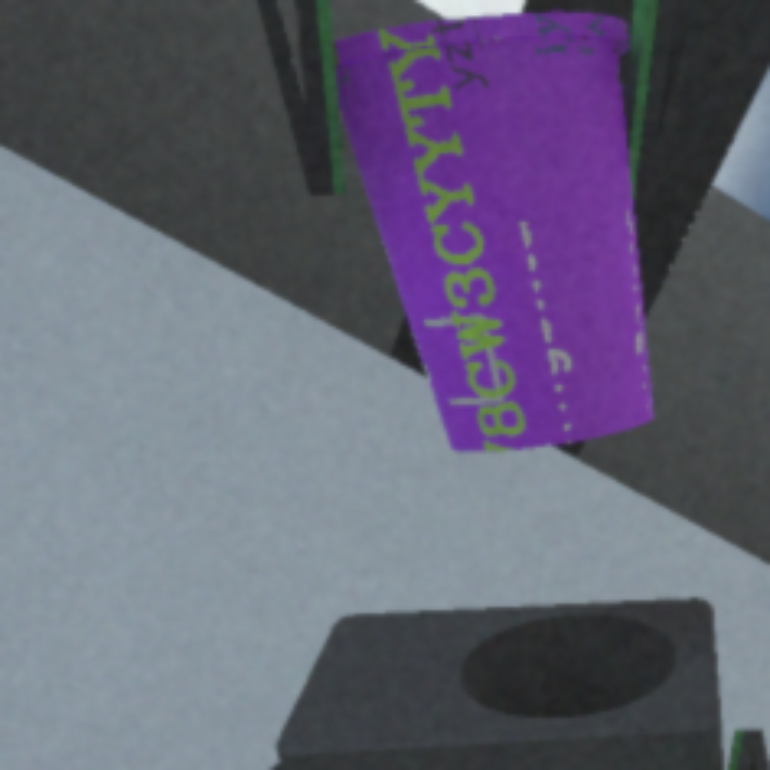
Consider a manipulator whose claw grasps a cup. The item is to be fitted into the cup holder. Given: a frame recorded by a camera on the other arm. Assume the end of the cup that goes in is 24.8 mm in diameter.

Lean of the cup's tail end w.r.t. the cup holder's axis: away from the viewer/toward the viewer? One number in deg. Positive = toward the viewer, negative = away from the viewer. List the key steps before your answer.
If it were straight, the cup would be seen about 72° from end-on
It's seen about 83° from end-on
Its tail end leans 83 - 72 = 11° away from the viewer, so its tip points toward the viewer
Answer: -11
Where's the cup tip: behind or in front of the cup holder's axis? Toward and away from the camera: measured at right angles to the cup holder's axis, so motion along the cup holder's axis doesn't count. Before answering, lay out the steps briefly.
Tip at (553, 431), cup holder at (569, 662)
Gap along the axis ≈ 26.9 mm
Pushed straight in, it lands at (577, 626)
Its miss has a component of 35.4 px away from the viewer
Scale that way ≈ 3.53 px/mm
Offset = 35.4 / 3.53 = 10.0 mm
Answer: Behind
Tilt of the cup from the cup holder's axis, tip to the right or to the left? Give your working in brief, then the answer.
Tip at (553, 431)
30 mm back along its center line: (497, 164)
If it were straight, that would be at (520, 164)
The difference has a component of 23.3 px to the left
At about 9.17 px/mm, that's 23.3 / 9.17 = 2.5 mm
Its tail end leans asin(2.5 / 30) = 5° that way, so its tip points to the right
Answer: Right
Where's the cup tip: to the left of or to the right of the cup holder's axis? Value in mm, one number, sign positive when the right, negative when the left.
+1.6
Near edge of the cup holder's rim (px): (576, 716)
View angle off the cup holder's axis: 62°
